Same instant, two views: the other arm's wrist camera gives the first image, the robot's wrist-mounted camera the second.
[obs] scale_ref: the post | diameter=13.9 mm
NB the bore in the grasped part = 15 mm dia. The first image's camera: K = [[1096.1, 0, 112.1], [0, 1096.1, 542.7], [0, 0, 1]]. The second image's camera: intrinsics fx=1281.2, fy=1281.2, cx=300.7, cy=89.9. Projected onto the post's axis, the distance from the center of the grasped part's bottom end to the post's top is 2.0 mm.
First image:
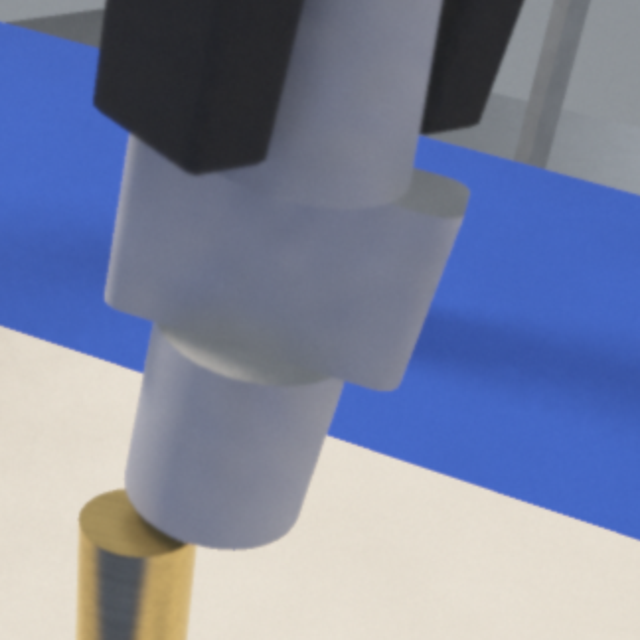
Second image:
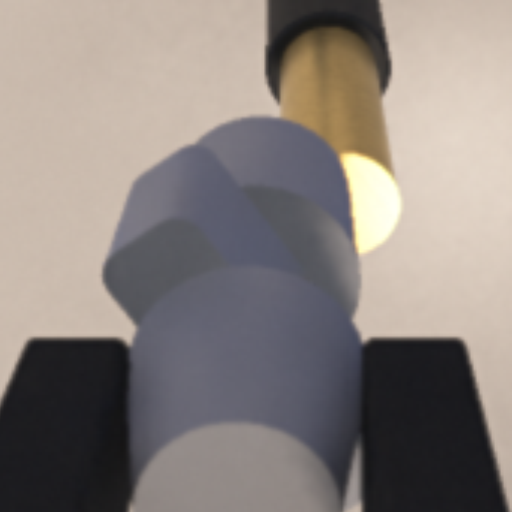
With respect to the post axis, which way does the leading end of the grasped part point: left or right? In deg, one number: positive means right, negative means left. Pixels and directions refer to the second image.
1

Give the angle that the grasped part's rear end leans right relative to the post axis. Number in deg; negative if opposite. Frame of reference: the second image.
-1

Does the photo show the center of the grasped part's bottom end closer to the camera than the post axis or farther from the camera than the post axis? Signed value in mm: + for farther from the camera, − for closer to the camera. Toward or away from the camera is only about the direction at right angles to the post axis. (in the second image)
-2.2

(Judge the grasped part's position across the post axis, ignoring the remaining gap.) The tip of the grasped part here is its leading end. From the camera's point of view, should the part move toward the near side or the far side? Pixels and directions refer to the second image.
Toward the far side.

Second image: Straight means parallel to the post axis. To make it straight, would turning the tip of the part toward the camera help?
Yes

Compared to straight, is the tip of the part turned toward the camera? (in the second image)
No

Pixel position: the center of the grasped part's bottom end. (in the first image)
(212,490)

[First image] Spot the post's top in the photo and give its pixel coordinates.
(138,520)

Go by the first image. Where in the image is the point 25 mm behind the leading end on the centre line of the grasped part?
(261,302)

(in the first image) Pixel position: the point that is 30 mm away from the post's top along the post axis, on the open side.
(155,270)

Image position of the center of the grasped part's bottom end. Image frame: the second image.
(261,201)

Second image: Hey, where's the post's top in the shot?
(339,206)

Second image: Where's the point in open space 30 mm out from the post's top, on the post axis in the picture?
(353,366)

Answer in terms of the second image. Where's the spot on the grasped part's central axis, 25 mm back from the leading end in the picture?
(254,297)

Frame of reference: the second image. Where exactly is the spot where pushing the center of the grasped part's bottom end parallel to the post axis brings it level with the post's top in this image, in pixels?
(262,192)

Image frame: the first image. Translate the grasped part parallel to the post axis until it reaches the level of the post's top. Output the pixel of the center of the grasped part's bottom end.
(210,505)
